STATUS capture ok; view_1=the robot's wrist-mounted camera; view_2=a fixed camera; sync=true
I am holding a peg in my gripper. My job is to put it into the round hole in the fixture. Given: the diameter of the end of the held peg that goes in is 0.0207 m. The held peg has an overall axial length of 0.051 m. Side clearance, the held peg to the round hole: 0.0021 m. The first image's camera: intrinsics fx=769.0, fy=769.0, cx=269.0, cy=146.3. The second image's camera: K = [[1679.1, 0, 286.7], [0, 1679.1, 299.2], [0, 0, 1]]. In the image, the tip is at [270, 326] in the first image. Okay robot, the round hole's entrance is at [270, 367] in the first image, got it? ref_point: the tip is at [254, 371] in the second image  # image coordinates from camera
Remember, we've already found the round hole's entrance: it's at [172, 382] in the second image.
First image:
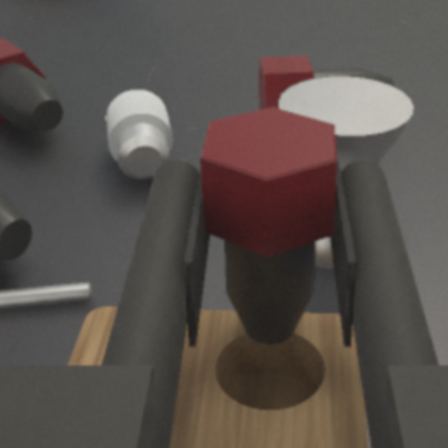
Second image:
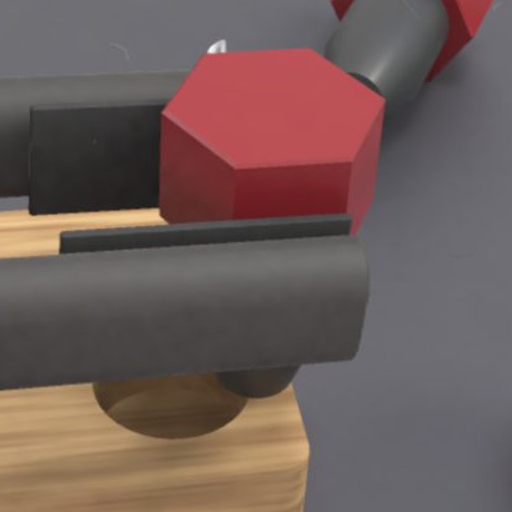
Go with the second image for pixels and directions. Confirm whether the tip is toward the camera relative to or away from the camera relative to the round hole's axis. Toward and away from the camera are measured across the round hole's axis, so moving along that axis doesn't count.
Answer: away
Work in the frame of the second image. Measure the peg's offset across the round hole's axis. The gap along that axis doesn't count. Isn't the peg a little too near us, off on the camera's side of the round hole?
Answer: No
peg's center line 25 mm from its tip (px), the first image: [270, 241]
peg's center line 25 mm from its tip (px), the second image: [263, 249]
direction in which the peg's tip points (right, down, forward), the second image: [-0.07, 0.75, 0.66]
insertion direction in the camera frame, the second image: [-0.07, 0.75, 0.66]
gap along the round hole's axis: 0.000 m
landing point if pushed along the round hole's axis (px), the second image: [254, 371]
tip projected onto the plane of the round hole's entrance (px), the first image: [270, 326]
